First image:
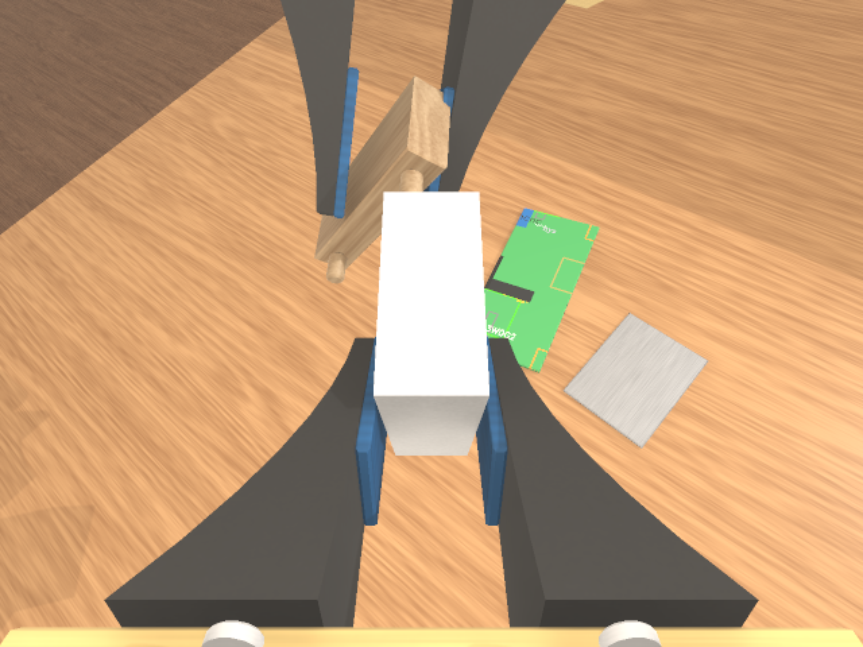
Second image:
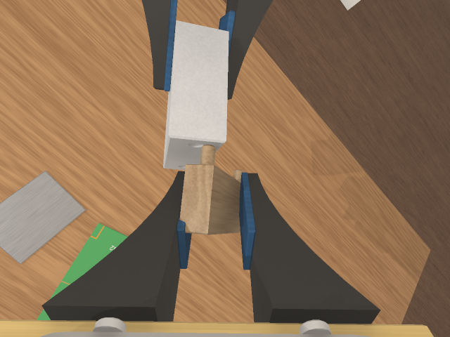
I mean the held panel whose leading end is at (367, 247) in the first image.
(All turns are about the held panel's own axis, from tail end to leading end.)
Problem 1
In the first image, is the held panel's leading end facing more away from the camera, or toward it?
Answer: toward
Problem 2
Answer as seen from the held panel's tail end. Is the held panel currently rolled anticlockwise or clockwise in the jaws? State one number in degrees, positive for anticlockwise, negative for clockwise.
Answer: 20
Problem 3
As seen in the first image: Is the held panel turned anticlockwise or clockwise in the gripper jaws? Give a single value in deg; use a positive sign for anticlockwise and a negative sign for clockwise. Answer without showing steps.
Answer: -20
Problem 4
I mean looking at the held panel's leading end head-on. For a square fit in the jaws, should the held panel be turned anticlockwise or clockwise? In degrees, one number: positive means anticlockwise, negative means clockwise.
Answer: 20
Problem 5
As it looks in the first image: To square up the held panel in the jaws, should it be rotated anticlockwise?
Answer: yes
